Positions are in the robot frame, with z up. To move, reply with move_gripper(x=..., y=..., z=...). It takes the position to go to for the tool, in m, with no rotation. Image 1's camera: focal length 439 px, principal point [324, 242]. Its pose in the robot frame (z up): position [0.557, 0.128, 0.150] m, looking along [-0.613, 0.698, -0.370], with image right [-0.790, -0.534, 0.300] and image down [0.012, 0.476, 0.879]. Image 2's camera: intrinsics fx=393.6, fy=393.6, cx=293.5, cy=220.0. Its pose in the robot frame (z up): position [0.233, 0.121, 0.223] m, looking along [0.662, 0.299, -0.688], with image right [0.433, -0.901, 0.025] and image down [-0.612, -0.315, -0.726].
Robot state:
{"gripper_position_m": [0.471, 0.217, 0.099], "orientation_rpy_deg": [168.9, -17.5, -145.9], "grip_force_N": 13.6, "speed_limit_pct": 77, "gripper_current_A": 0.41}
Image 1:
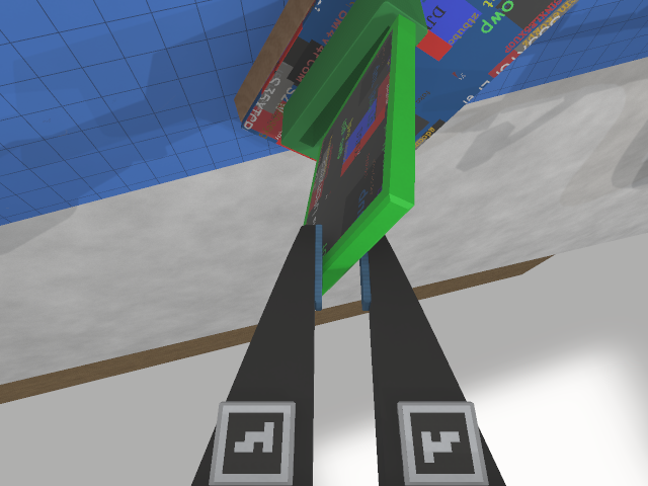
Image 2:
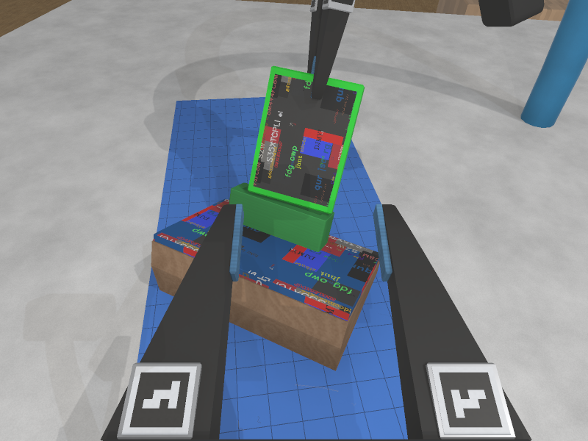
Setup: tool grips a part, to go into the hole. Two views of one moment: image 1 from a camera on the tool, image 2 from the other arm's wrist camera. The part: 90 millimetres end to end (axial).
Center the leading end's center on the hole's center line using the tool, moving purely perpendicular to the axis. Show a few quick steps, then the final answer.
Now at [0.471, 0.217, 0.099]
Move by [0.003, 0.007, -0.001]
x: 0.471 + 0.003 = 0.474
y: 0.217 + 0.007 = 0.224
z: 0.099 - 0.001 = 0.098
Answer: move_gripper(x=0.474, y=0.224, z=0.098)
